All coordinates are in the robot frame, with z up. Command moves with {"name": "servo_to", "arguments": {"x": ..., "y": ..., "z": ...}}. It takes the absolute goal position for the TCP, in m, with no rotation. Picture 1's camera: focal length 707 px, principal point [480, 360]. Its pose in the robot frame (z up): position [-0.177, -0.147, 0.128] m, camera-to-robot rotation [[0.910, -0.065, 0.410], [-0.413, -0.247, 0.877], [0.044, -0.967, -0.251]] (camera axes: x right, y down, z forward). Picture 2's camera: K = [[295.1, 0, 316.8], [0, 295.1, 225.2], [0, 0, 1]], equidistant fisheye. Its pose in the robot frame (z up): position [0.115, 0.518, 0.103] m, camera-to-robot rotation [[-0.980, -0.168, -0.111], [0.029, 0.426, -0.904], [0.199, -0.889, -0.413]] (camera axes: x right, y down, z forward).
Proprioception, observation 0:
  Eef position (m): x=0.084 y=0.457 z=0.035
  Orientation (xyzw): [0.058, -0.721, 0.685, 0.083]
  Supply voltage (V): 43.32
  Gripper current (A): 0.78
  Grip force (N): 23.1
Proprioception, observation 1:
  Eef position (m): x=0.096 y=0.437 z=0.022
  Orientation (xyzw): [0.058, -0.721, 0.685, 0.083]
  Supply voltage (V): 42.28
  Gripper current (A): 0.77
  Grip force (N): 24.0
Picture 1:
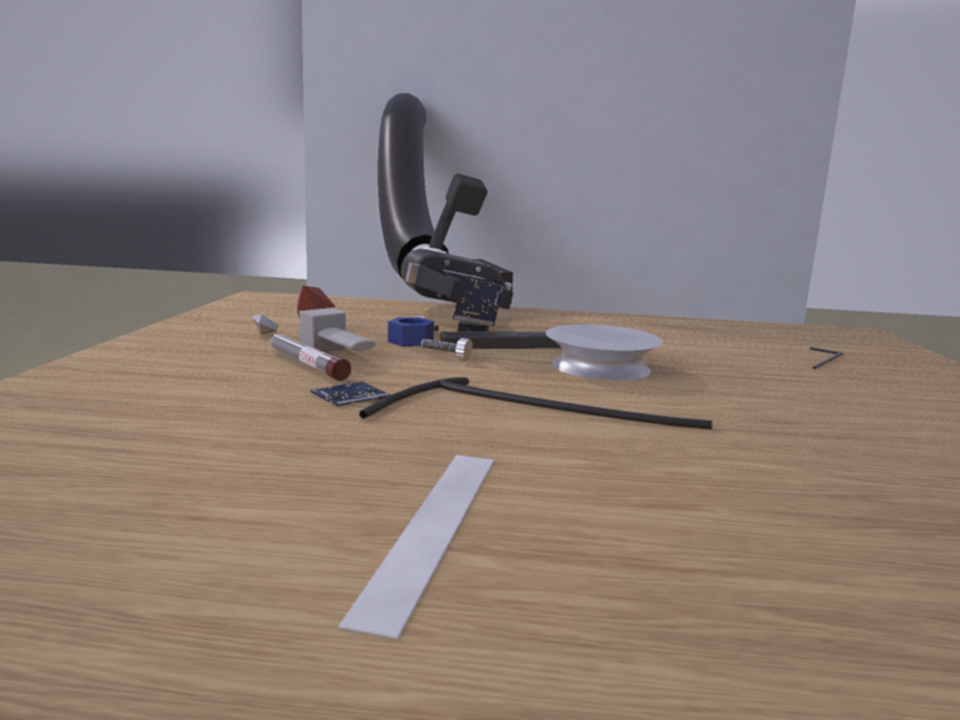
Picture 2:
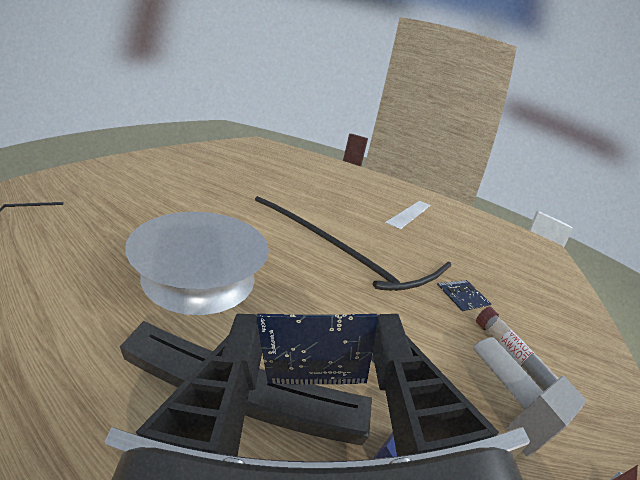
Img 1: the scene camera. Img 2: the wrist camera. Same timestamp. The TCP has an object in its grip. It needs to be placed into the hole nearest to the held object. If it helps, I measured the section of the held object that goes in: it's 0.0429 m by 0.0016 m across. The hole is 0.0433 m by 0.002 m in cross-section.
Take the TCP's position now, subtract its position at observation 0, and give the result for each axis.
x=0.012 y=-0.020 z=-0.013

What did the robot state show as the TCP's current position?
x=0.096 y=0.437 z=0.022

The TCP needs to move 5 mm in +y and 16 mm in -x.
{"name": "servo_to", "arguments": {"x": 0.080, "y": 0.442, "z": 0.022}}
